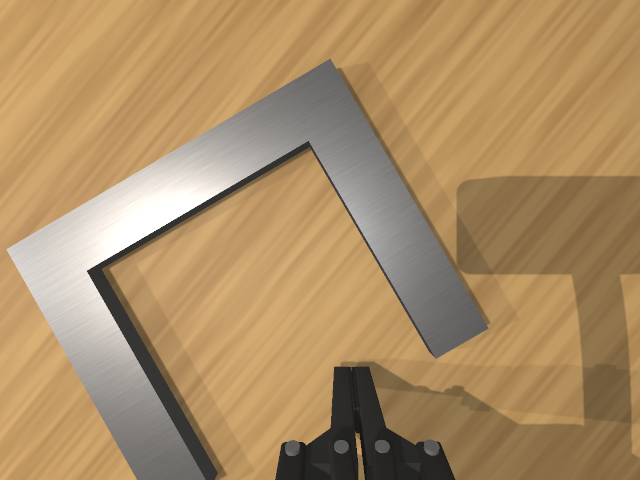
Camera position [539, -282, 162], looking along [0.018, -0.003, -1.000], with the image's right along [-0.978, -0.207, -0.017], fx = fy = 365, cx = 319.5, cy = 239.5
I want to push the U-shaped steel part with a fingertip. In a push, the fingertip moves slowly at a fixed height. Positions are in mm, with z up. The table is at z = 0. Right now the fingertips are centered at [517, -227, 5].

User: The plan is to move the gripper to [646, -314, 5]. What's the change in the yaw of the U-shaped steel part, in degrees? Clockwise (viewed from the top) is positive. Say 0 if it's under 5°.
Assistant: 0
